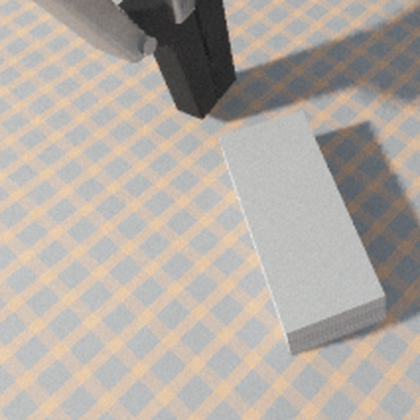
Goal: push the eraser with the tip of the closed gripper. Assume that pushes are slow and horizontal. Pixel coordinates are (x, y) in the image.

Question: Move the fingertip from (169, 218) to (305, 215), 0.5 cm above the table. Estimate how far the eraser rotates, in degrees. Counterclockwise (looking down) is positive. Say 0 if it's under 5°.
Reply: -36
